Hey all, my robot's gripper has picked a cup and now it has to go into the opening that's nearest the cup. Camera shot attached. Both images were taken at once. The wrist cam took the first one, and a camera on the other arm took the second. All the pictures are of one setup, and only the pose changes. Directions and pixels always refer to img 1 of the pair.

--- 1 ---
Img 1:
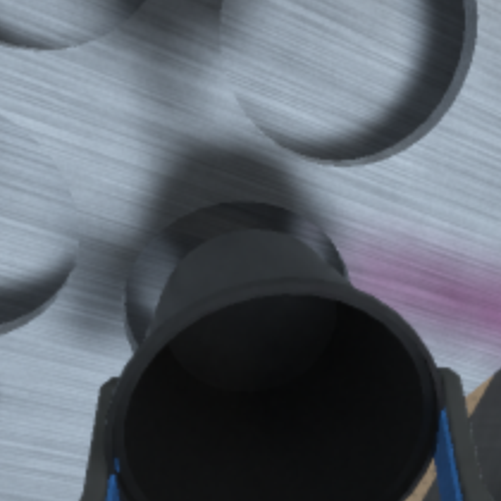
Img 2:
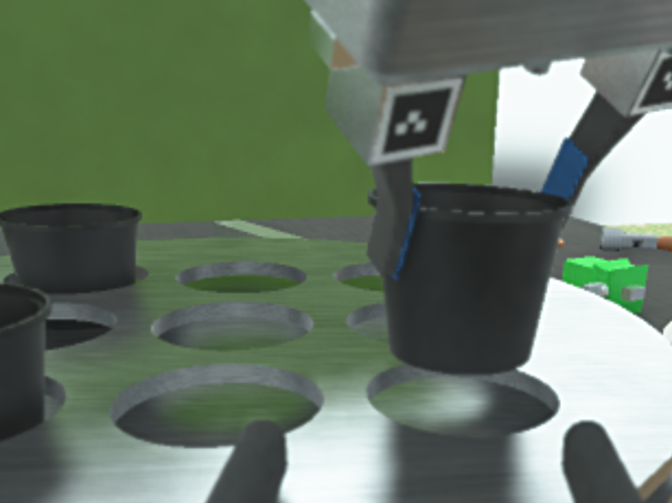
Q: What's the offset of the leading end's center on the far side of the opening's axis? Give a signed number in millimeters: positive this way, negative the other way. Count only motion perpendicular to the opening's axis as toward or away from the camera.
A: -4.0
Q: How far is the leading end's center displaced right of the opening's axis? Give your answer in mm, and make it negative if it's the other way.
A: 2.0
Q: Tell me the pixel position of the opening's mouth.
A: (241, 311)
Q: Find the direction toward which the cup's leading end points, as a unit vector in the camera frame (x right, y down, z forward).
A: [-0.18, -0.38, 0.91]

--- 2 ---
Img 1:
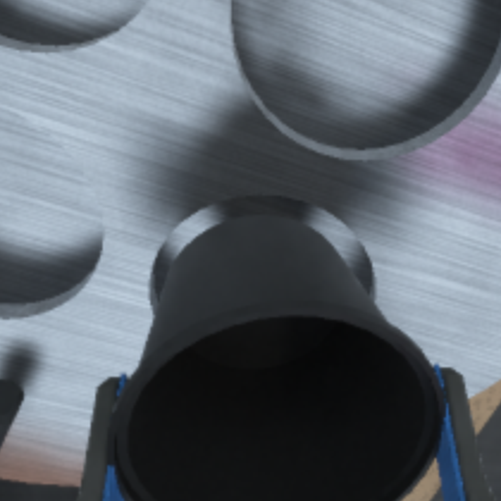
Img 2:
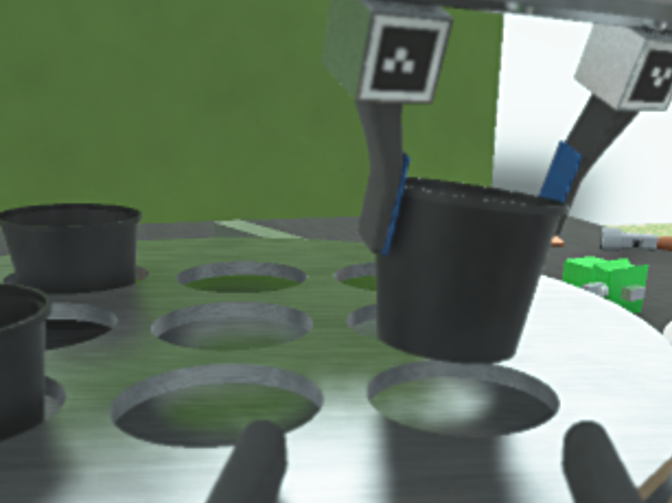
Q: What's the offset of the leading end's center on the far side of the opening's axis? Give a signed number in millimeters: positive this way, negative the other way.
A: -8.1
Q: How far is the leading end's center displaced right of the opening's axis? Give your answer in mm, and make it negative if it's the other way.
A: -1.2
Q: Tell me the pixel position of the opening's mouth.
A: (263, 298)
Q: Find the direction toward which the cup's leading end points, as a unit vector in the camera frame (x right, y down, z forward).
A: [-0.14, -0.51, 0.85]

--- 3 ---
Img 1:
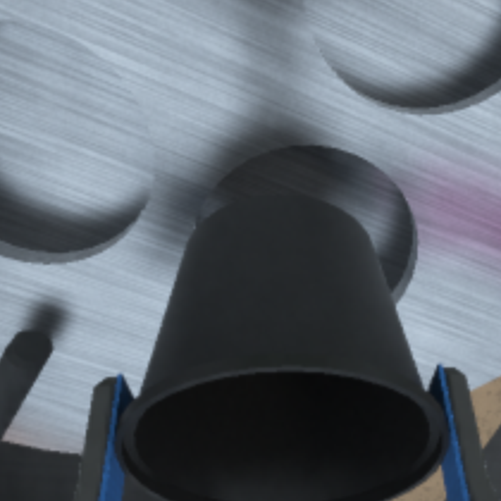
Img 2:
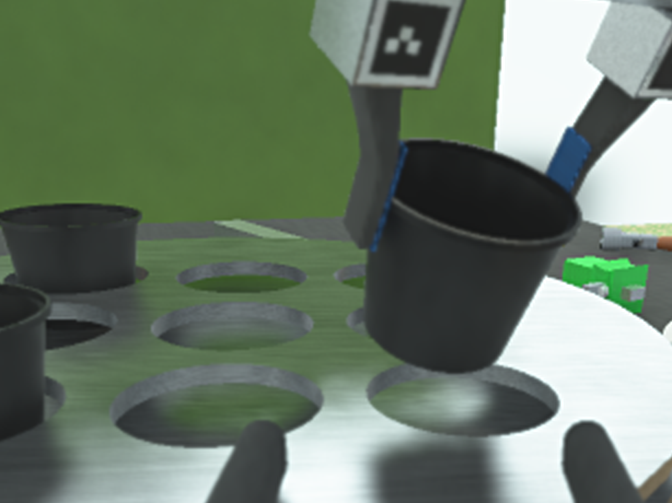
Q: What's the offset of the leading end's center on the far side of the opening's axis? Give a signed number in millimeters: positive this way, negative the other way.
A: -6.5
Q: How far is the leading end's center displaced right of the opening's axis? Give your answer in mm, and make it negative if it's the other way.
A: -5.5
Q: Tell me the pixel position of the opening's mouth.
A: (305, 255)
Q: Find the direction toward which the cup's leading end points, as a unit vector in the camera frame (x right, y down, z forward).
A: [-0.03, -0.73, 0.68]
